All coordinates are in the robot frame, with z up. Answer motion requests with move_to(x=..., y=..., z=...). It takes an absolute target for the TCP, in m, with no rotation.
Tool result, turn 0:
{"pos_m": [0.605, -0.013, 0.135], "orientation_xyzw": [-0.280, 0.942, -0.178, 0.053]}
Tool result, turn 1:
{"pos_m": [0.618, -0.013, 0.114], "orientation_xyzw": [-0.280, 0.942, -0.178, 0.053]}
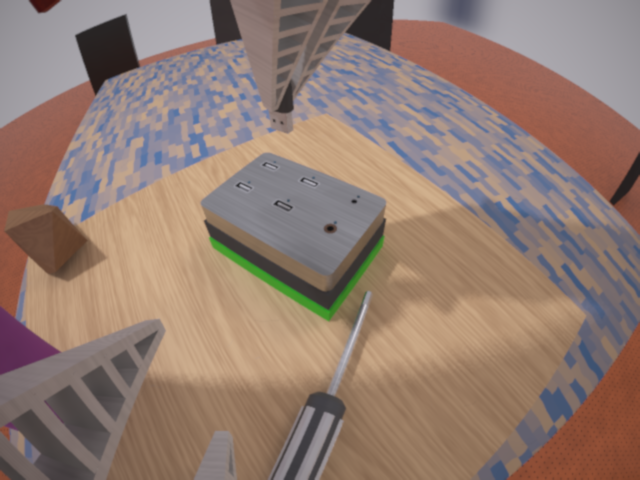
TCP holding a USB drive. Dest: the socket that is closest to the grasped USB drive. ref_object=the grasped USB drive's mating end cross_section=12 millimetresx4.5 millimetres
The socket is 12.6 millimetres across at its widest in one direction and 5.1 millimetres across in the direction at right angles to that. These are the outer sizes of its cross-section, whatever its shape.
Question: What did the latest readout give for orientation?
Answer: [-0.280, 0.942, -0.178, 0.053]
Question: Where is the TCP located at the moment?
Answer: [0.618, -0.013, 0.114]
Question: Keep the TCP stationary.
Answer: move_to(x=0.618, y=-0.013, z=0.114)
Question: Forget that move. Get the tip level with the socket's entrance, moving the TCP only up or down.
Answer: move_to(x=0.618, y=-0.013, z=0.062)
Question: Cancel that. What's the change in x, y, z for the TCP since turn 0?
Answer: [0.013, 0.000, -0.021]
